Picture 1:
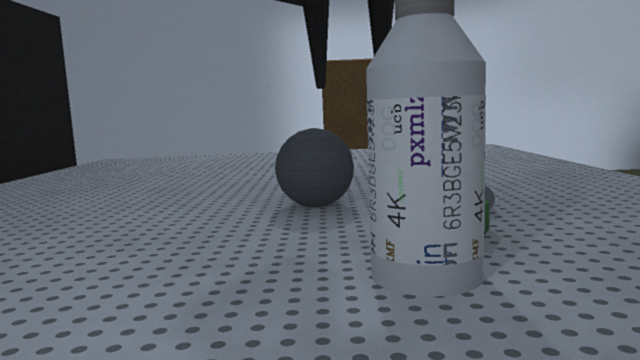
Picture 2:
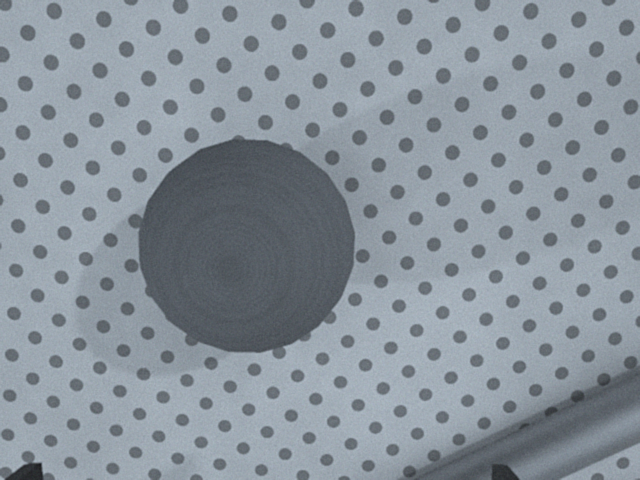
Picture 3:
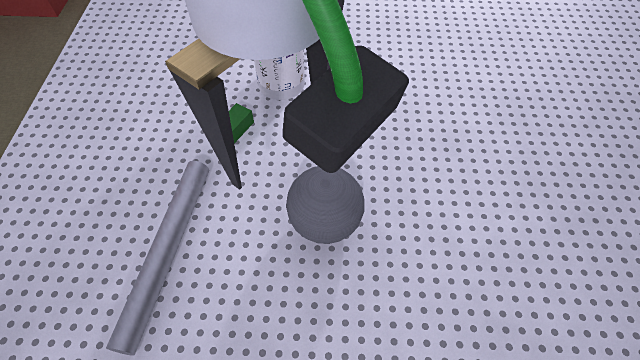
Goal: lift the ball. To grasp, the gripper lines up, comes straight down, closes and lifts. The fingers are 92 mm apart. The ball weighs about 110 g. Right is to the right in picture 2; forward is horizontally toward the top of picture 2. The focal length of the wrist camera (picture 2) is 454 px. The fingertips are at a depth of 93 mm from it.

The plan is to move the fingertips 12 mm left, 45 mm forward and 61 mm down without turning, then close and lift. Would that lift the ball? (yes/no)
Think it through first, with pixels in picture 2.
Open fingertips: (104, 222) and (390, 223)
Their height above the table: 42 mm
Way in: clear.
The fingers overlap it by 28 mm from their tips.
Width at the pads: 67 mm
Once gripped, the pads press on it about 15° from head-on.
Weight: about 110 g
Center of mass: (250, 245), 9 mm horizontally from the middle of where it's gripped
The pads can hold that.
Answer: yes

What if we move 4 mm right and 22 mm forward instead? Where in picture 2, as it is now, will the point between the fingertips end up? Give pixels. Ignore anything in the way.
(286, 375)

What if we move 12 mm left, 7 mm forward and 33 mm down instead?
(235, 370)

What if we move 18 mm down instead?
(275, 427)
